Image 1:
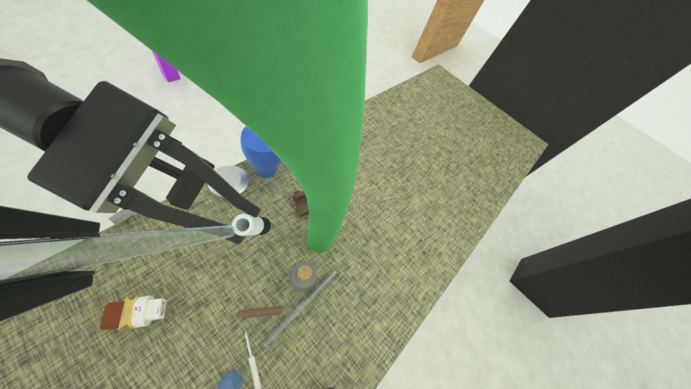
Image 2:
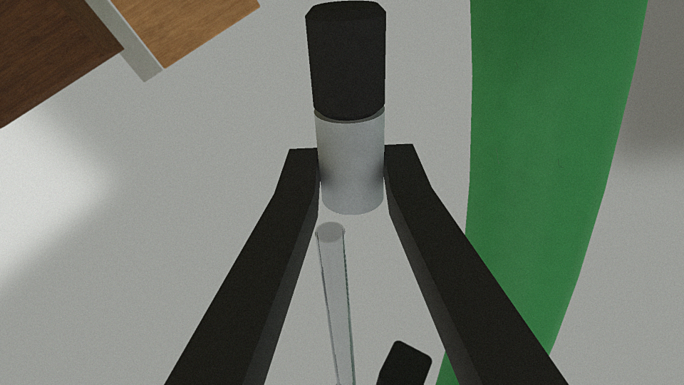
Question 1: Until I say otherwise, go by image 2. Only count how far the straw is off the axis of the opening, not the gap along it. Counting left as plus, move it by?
-8.5 mm

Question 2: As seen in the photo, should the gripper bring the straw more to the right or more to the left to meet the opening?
It should bring it more to the right.

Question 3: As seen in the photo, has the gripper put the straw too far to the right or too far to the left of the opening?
It has put it too far to the left.

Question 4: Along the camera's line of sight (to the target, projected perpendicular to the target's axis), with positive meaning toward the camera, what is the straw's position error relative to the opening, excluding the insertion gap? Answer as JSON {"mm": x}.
{"mm": 2.2}

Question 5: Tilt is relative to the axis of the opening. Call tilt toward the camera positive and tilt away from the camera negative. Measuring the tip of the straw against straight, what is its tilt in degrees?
+6°

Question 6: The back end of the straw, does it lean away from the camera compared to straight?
Yes

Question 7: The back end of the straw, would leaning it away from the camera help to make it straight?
No
